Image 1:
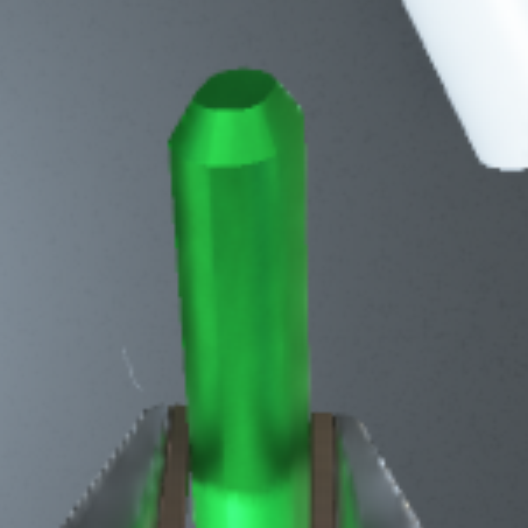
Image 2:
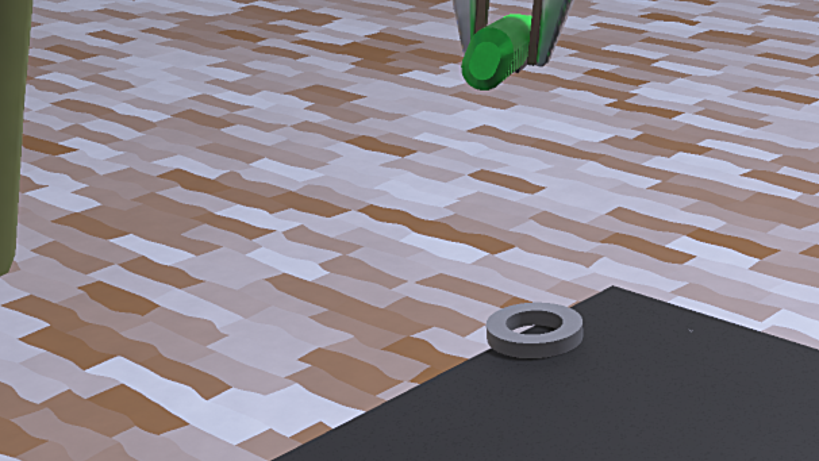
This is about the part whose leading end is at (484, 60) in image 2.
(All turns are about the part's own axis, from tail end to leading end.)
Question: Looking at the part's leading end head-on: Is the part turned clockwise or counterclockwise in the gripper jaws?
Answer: clockwise
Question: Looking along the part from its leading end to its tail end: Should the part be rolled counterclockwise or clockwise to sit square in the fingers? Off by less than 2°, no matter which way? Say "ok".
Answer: counterclockwise
